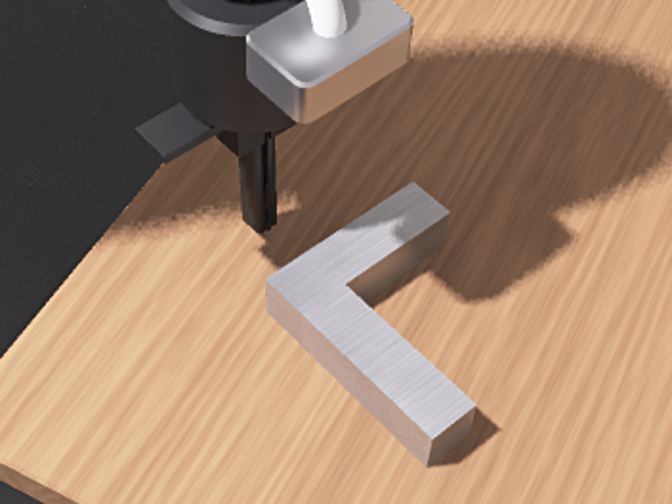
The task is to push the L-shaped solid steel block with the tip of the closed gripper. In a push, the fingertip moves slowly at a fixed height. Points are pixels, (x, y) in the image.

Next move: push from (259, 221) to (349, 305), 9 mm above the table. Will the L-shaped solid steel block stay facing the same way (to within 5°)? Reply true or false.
true
